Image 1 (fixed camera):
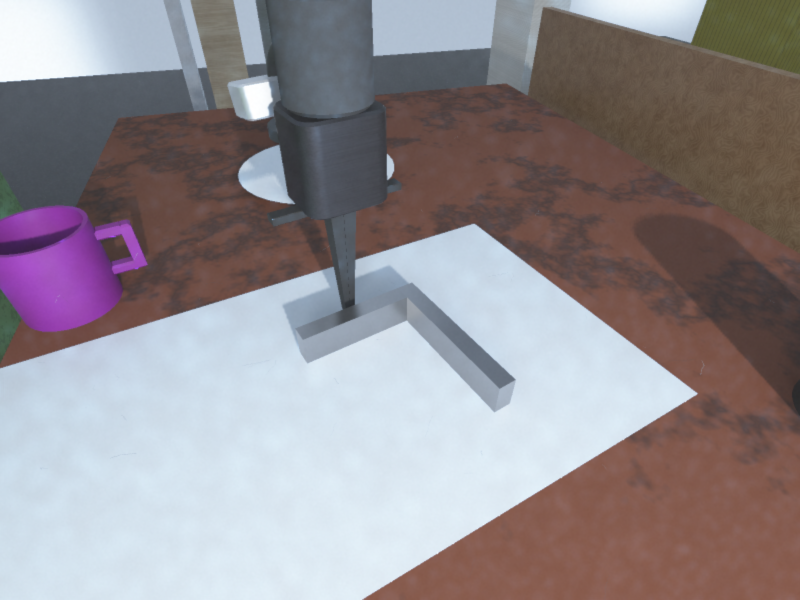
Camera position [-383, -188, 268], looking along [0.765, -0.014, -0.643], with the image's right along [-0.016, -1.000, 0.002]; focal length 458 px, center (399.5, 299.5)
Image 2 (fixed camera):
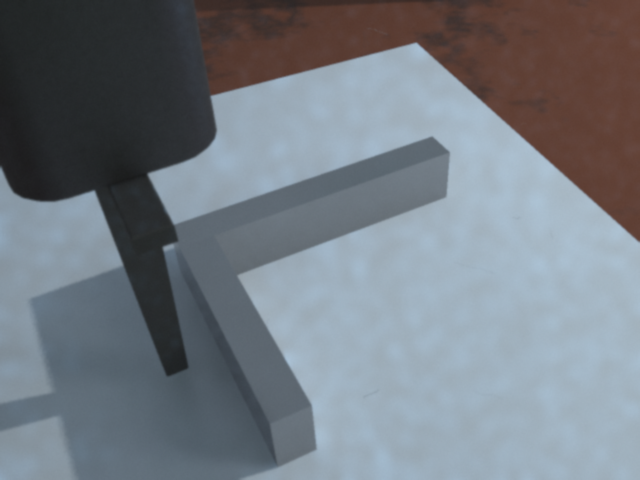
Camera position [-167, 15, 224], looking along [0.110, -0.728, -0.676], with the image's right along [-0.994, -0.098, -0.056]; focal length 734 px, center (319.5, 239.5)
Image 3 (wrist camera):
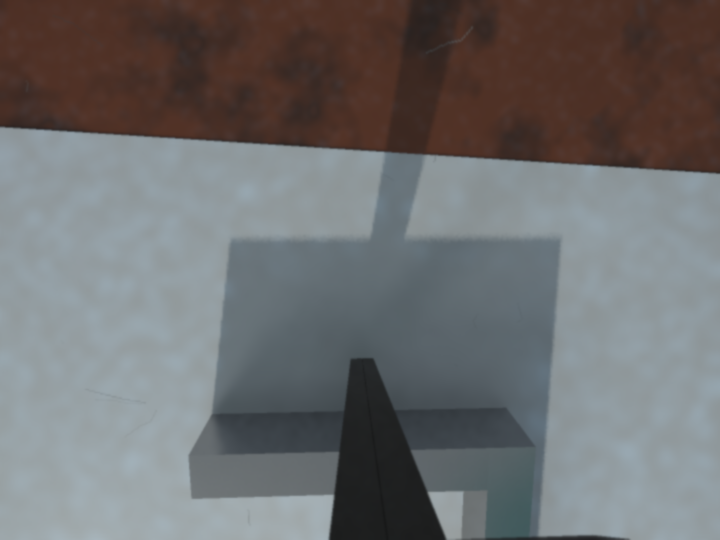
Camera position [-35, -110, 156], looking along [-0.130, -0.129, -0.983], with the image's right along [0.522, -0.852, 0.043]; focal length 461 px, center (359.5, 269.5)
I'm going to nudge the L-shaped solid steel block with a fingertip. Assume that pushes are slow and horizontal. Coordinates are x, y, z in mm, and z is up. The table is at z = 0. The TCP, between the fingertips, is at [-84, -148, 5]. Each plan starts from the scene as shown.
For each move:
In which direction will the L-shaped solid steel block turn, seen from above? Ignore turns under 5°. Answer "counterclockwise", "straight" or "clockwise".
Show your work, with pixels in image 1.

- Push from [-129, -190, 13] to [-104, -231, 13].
Center of mass: [408, 333]
Path: [397, 340] to [446, 318]
Looking along the push, its line passes 2 mm right of the center of mass.
That leaves almost no lever to turn it.
Answer: straight

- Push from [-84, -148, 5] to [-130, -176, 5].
Center of mass: [408, 333]
Path: [348, 310] to [379, 348]
Looking along the push, its line passes 24 mm right of the center of mass.
Pushing on the right turns it counterclockwise.
Answer: counterclockwise

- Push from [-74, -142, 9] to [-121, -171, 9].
Center of mass: [408, 333]
Path: [342, 300] to [373, 337]
Looking along the push, its line passes 24 mm right of the center of mass.
Pushing on the right turns it counterclockwise.
Answer: counterclockwise

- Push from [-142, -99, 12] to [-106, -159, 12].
Center of mass: [408, 333]
Path: [277, 355] to [358, 321]
Looking along the push, its line passes 35 mm left of the center of mass.
Pushing on the left turns it clockwise.
Answer: clockwise

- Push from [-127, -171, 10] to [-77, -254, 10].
Center of mass: [408, 333]
Path: [373, 342] to [469, 300]
Looking along the push, its line passes 9 mm left of the center of mass.
Pushing on the left turns it clockwise.
Answer: clockwise
